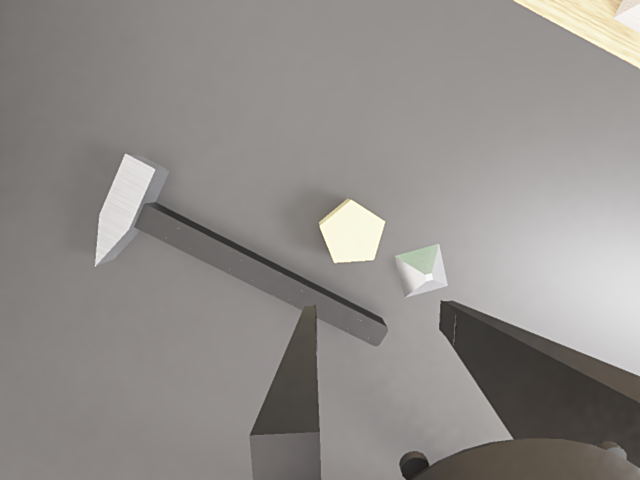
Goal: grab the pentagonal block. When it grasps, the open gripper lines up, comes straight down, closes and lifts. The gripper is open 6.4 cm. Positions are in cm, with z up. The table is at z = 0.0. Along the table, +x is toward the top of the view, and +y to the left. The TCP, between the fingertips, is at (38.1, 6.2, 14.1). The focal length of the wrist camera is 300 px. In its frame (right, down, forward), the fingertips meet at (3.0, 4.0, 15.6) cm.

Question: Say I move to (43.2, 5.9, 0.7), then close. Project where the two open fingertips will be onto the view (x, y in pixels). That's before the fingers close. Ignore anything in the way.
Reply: (316, 202) and (385, 200)

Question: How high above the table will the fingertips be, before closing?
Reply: 0.7 cm

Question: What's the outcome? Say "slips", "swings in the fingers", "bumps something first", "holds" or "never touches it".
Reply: slips
